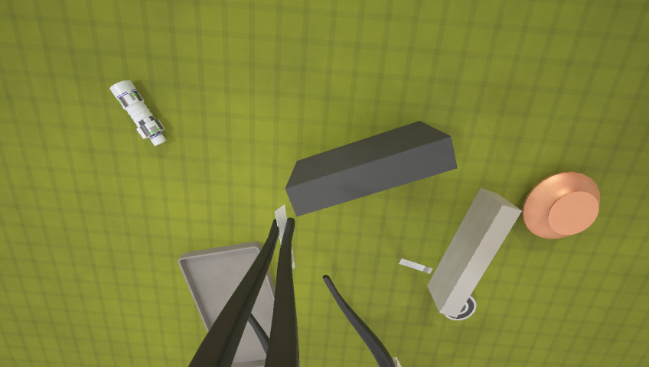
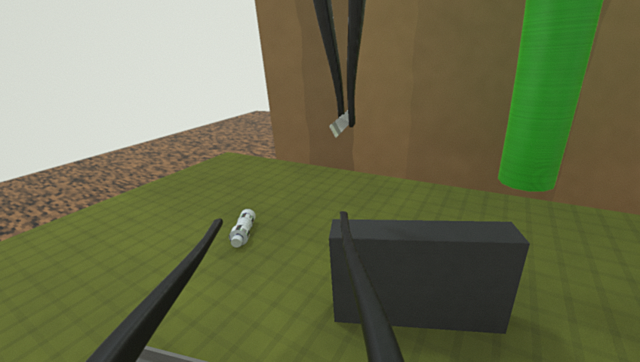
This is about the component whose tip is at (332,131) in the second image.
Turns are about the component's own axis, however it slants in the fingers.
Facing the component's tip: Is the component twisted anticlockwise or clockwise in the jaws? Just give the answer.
Anticlockwise
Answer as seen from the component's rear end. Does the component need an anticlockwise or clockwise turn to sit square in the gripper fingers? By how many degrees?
Anticlockwise, 28 degrees
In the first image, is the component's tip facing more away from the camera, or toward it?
Away
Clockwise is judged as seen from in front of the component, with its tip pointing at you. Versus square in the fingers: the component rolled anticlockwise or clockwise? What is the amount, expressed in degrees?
Anticlockwise, 28 degrees
